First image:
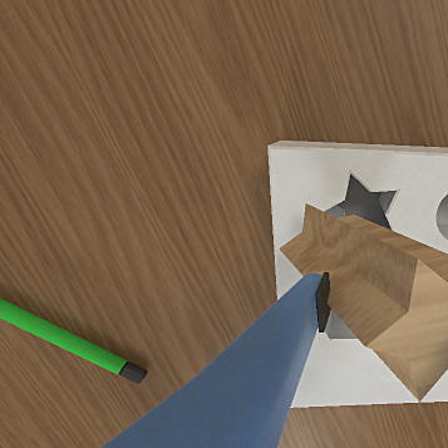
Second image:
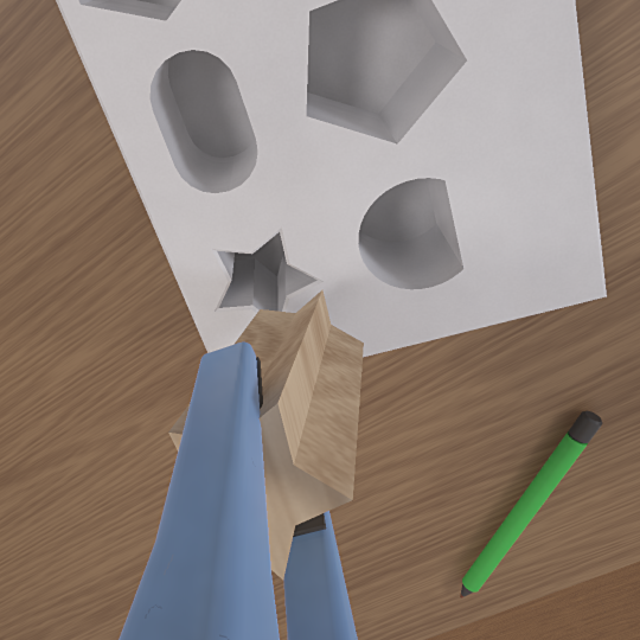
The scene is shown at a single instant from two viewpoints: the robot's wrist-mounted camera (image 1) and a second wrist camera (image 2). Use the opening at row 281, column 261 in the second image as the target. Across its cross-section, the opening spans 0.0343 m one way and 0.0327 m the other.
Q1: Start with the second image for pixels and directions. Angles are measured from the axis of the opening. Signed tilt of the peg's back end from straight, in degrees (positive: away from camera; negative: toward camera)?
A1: -16°
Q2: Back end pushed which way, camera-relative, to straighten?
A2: Away from the camera.
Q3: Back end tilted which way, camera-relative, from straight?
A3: Toward the camera.
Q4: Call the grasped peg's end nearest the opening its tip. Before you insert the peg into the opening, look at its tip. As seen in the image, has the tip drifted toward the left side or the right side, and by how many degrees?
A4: The right side, 8 degrees
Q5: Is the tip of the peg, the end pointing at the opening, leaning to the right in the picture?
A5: Yes
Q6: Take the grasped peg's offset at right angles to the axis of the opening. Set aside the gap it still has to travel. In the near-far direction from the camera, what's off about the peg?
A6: It's too far from the camera.
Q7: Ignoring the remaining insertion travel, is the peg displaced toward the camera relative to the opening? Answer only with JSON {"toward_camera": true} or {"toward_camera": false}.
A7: {"toward_camera": false}
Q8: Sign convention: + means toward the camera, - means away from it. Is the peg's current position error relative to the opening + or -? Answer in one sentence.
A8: The error is -.
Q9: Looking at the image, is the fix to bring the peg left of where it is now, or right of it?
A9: The fix is to bring it left.
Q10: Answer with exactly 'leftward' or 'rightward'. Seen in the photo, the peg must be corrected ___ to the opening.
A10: leftward
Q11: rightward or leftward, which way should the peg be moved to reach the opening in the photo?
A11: leftward
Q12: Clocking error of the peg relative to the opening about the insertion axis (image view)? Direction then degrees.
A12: CCW 3 deg
